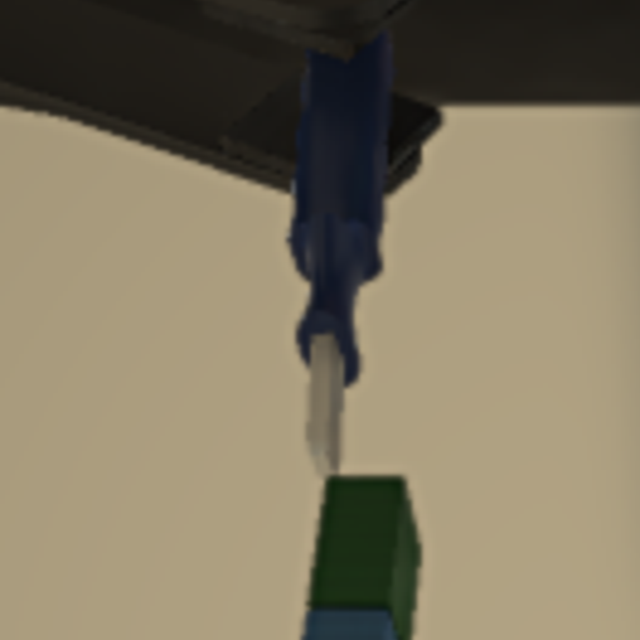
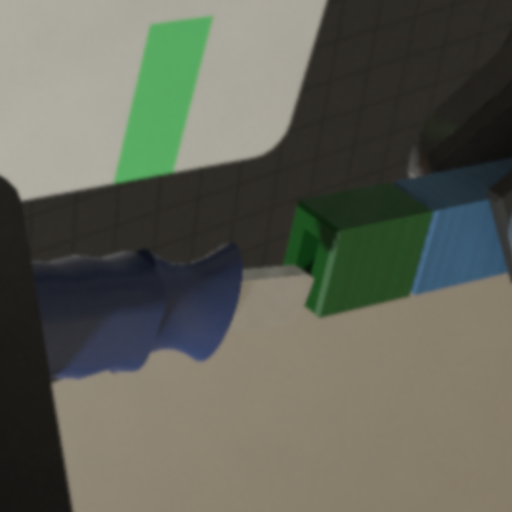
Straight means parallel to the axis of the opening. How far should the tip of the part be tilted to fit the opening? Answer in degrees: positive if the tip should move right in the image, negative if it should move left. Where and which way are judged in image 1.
-5.1°
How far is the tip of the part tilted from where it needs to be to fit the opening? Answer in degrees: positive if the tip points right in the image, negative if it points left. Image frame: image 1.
+5.1°
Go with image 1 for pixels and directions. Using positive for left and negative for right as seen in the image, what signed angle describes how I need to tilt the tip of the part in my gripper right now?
5.1°
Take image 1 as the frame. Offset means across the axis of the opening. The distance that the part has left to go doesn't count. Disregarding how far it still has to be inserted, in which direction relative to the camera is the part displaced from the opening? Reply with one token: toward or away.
away
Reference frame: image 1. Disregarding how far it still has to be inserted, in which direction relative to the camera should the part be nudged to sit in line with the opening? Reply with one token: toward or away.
toward
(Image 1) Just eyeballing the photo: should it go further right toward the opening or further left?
It should go further right.
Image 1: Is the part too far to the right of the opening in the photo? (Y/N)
N
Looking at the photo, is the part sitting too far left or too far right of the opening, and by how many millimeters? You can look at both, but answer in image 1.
Too far left, 4.6 mm
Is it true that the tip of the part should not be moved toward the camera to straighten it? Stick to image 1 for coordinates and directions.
No
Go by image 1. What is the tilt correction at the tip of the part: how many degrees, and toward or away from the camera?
7.8° toward the camera
